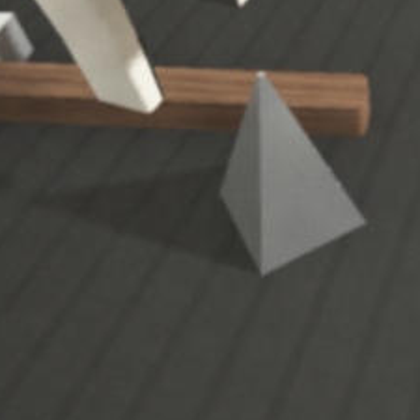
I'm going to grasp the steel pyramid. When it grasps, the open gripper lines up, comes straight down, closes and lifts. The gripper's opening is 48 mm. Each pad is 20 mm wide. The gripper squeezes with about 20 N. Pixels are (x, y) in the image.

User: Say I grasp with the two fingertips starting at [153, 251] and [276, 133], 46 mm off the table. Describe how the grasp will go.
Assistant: A finger hits the steel pyramid on the way in.
